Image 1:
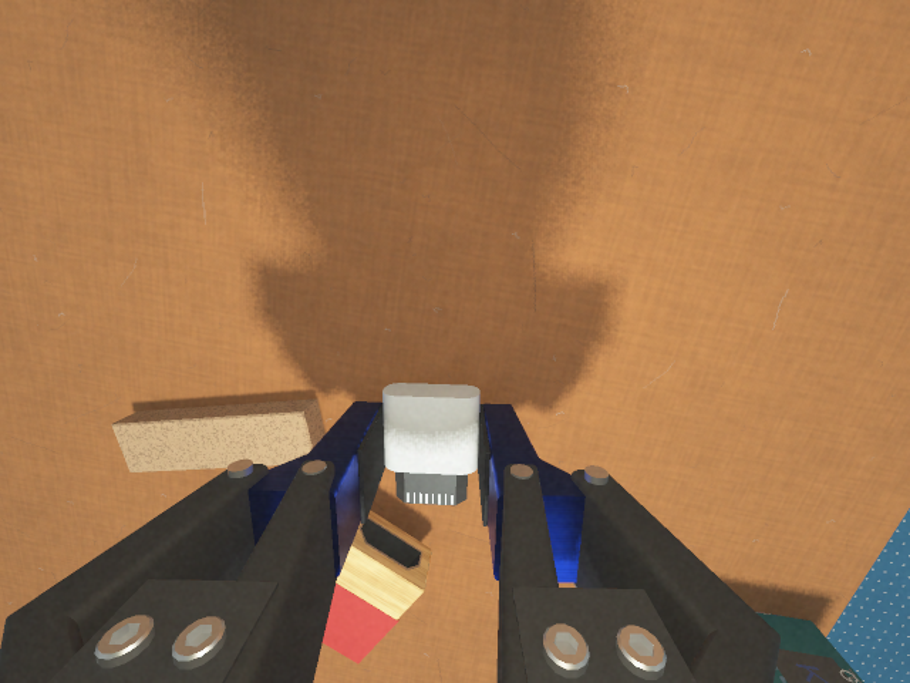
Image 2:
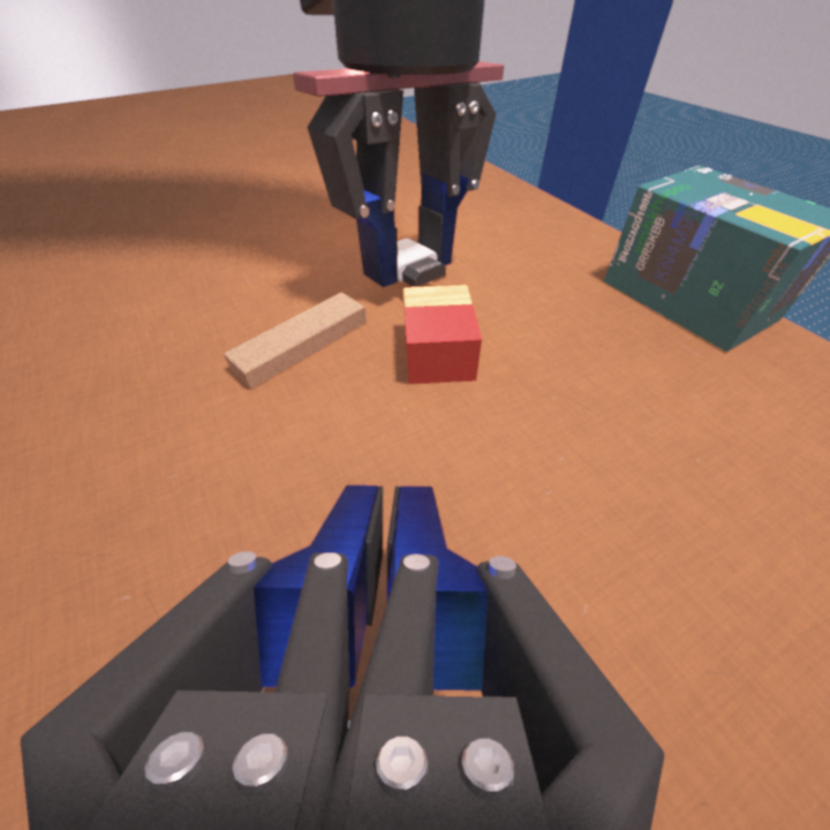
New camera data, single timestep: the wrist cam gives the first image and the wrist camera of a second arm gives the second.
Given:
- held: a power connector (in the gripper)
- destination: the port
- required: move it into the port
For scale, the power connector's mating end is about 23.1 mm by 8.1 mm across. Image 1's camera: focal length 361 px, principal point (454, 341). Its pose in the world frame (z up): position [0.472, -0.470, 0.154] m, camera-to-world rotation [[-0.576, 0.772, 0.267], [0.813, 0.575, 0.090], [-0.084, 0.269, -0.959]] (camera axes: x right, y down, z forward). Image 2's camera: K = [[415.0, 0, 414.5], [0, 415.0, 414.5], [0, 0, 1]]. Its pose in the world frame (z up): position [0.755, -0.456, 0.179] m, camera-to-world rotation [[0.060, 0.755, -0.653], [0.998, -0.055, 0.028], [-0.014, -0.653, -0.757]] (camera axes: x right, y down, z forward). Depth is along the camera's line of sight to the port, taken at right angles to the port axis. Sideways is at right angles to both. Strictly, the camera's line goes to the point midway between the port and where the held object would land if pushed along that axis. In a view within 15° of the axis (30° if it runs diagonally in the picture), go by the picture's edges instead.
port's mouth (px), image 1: (390, 544)
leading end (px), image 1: (431, 496)
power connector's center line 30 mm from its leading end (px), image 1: (431, 410)
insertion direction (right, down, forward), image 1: [-0.58, 0.77, 0.27]
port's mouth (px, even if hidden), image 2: (435, 301)
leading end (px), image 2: (431, 275)
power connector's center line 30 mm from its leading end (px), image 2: (398, 256)
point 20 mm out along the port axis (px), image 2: (431, 280)
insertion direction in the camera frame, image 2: [0.06, 0.75, -0.65]
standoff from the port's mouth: 25.3 mm
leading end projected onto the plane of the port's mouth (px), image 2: (435, 301)
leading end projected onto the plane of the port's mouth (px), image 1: (390, 545)

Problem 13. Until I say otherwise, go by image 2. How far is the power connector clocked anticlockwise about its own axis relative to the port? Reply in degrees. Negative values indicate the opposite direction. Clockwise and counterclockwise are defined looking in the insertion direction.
+1

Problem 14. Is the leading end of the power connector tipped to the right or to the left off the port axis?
right

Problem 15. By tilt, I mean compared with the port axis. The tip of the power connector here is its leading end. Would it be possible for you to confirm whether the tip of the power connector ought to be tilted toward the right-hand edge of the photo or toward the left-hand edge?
It ought to be tilted toward the left-hand edge.
